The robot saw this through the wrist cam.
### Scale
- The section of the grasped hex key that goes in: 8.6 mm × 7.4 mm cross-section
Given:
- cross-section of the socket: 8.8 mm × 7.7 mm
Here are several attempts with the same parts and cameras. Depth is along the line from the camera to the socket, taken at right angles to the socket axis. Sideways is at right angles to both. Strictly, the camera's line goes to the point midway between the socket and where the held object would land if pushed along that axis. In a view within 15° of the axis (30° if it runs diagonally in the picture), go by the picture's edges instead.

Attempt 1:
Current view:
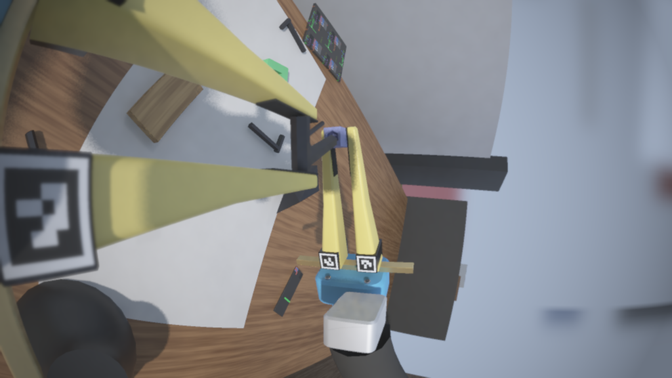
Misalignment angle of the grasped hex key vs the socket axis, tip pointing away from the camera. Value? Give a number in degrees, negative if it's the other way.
+8
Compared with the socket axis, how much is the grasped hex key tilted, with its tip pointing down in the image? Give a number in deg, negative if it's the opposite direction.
-11
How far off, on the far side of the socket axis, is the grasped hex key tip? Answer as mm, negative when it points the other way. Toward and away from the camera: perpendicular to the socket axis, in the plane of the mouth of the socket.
-2.4

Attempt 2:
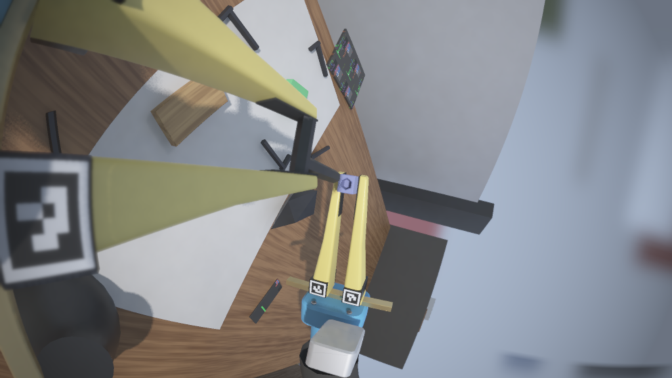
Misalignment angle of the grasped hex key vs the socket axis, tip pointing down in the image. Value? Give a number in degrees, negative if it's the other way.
+5
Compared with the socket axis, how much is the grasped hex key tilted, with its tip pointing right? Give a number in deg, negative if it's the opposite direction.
-1
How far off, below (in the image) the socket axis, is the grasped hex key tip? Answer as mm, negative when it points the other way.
-4.8

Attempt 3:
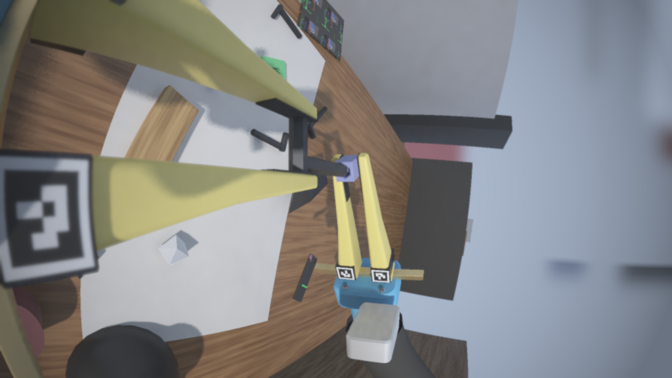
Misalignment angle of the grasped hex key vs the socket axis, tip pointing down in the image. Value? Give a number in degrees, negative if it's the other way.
+17
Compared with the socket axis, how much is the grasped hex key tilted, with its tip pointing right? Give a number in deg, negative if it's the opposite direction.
+4
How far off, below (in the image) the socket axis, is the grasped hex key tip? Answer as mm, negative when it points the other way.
-1.8

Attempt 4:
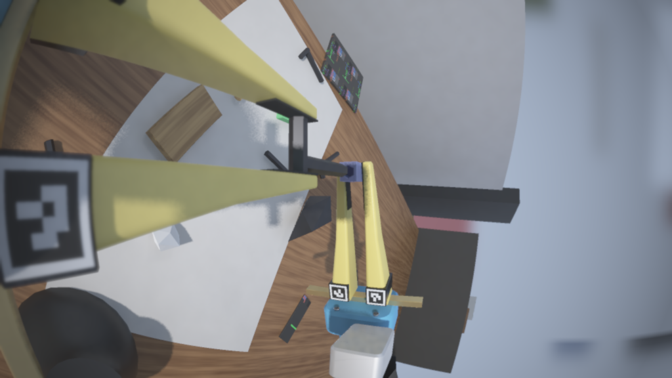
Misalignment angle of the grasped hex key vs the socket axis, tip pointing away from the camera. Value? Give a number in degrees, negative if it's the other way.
0
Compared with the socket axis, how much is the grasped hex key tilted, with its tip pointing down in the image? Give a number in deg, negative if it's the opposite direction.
0
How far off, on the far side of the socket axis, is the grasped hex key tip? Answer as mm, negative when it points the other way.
0.0

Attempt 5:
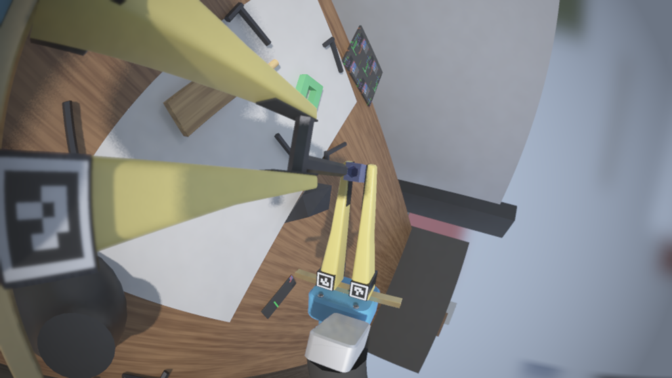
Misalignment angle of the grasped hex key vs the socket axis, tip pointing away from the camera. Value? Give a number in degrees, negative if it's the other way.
0
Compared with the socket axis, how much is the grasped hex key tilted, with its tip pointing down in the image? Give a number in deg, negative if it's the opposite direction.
0

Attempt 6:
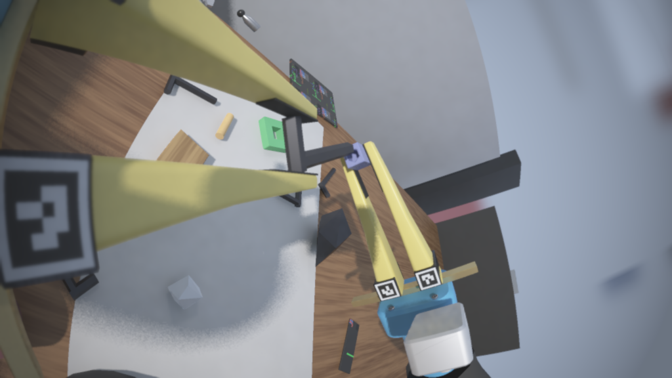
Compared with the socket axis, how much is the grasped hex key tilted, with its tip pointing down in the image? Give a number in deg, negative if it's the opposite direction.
-15
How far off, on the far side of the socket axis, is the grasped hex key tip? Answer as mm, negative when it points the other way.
+2.8

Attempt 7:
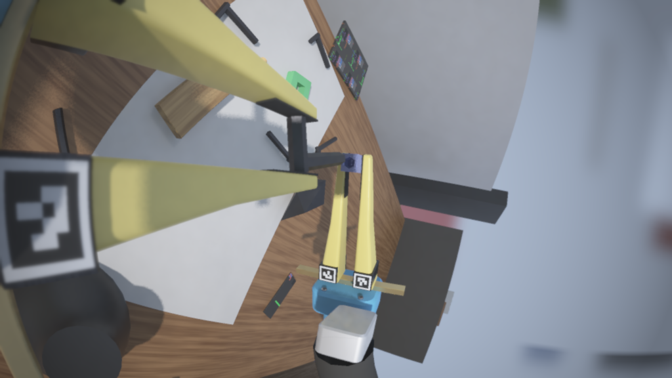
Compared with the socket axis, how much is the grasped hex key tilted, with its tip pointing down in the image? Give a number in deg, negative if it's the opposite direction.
-6

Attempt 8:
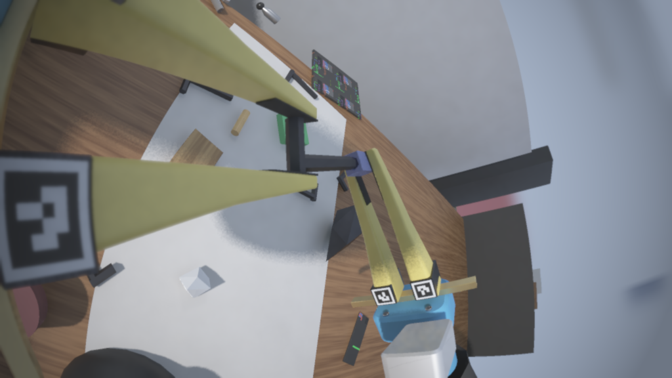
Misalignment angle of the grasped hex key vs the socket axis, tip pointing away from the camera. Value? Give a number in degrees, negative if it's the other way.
+1
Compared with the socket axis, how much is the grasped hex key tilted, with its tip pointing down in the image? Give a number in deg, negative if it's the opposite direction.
-2
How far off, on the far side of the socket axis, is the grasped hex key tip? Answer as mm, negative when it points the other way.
0.0
